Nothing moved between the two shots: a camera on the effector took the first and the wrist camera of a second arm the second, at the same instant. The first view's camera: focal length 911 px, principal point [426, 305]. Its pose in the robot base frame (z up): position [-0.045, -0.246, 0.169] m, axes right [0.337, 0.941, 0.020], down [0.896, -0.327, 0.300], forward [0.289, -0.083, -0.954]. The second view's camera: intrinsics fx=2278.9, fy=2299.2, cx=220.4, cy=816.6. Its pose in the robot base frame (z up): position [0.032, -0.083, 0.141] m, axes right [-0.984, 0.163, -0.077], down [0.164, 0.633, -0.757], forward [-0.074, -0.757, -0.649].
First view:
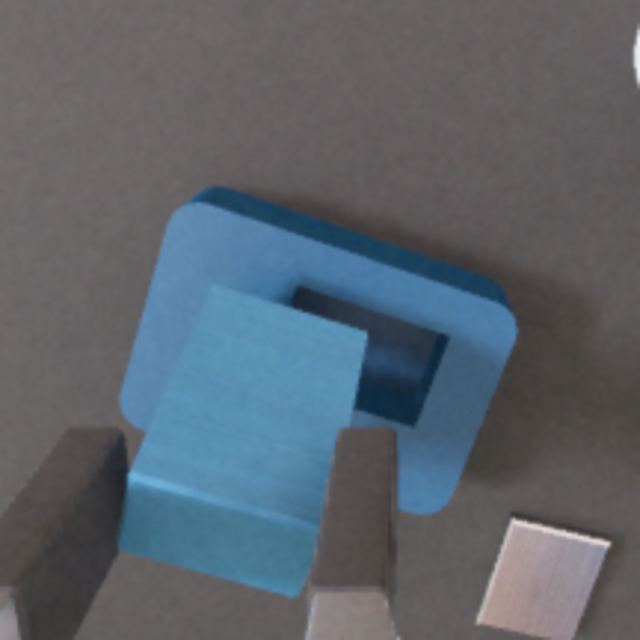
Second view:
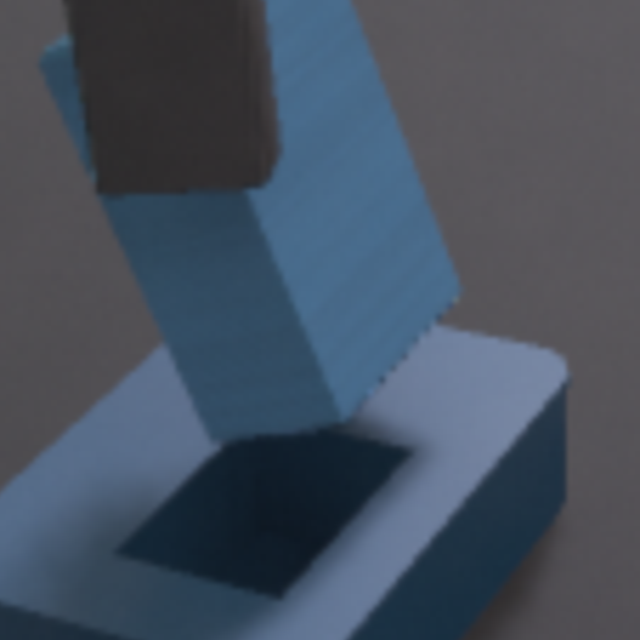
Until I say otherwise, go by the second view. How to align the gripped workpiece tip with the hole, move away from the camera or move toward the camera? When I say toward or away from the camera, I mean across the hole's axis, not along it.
Toward
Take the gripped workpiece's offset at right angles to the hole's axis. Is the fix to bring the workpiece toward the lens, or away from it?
Toward the lens, 11.1 mm.
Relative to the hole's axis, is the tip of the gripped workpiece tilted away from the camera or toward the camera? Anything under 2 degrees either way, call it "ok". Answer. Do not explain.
Toward
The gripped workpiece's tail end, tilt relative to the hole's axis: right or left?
Left
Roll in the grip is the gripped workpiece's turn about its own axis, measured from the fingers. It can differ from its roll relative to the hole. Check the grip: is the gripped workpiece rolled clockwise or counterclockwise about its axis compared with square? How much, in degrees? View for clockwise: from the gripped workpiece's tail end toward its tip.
Clockwise, 19 degrees
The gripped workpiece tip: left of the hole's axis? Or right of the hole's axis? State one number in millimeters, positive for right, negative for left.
8.1
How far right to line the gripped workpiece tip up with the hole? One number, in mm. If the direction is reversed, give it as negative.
-8.1
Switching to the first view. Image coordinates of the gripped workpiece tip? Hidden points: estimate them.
[280, 341]
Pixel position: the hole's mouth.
[357, 358]
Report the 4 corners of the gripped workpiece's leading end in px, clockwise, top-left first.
[217, 285], [363, 331], [338, 393], [200, 351]
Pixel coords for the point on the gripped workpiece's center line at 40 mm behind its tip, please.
[219, 534]
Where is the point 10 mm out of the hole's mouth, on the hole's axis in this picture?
[354, 379]
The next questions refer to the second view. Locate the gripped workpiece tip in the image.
[340, 371]
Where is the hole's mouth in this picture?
[266, 500]
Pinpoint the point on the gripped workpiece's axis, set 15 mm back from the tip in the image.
[283, 236]
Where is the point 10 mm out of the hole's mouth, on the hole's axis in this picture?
[260, 412]
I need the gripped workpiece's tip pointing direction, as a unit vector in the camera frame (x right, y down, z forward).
[0.40, 0.79, 0.47]
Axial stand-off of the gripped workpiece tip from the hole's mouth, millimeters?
7.5 mm
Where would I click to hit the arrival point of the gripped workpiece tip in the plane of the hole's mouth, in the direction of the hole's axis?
[343, 436]
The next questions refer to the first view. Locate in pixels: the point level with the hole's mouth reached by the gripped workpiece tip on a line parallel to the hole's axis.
[285, 327]
